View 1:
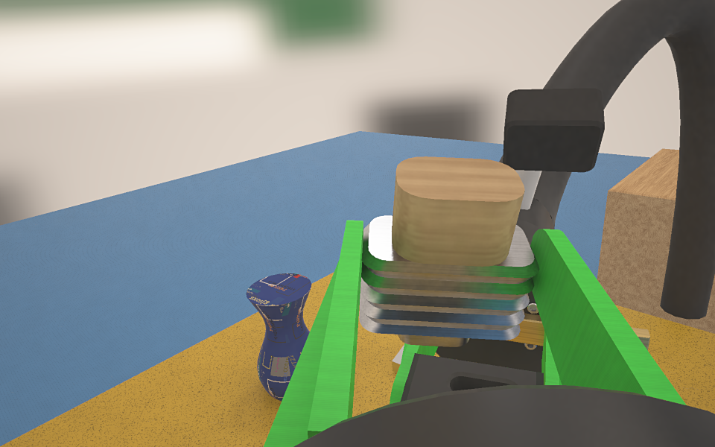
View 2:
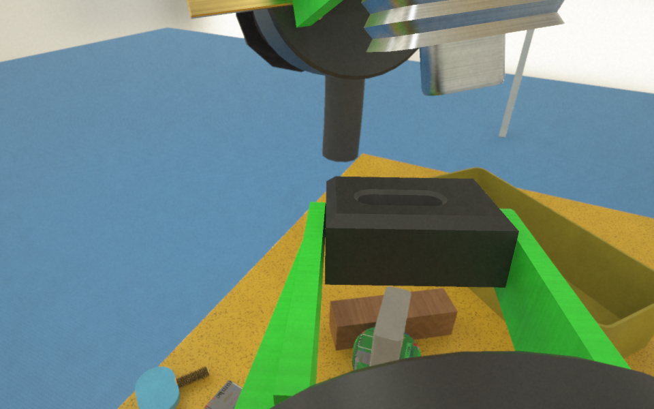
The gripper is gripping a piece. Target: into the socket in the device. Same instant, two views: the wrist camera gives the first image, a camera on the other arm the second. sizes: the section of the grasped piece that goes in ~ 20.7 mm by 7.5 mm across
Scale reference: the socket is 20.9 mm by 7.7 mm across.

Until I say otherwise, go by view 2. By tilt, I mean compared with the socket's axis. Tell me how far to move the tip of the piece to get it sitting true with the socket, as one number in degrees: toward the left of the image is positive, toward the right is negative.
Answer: 9°
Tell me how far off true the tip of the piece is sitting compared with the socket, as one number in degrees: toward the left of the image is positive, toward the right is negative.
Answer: -9°
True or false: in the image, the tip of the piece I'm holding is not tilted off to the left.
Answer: True
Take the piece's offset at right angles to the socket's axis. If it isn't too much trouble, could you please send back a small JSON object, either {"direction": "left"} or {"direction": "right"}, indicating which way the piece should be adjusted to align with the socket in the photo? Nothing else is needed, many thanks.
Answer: {"direction": "left"}
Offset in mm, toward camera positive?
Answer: -11 mm
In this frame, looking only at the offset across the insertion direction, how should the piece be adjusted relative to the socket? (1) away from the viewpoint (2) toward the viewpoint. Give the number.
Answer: 2
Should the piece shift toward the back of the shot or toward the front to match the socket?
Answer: Toward the front
